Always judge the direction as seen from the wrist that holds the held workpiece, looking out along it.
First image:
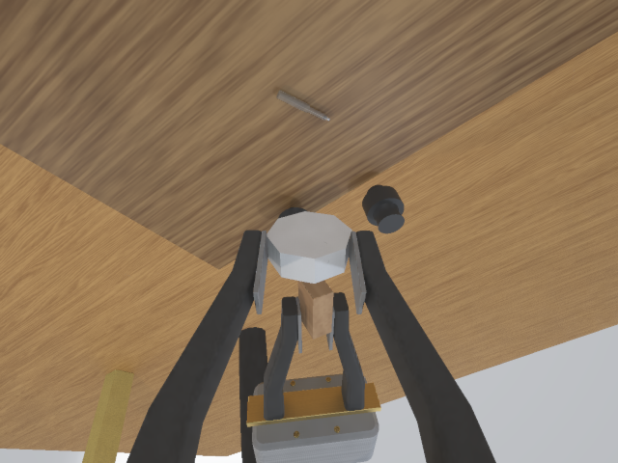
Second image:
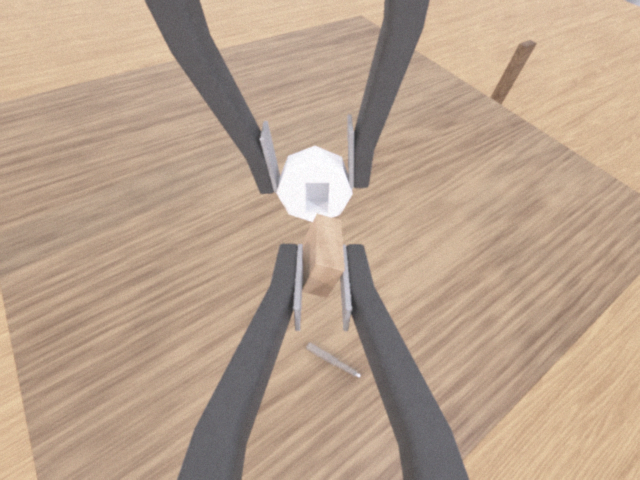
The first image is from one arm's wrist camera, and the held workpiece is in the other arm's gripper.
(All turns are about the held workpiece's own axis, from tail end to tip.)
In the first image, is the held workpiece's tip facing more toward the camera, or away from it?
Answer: toward

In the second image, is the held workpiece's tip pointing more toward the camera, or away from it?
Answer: away

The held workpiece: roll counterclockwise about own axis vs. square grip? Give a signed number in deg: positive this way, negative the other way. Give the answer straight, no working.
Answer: -20
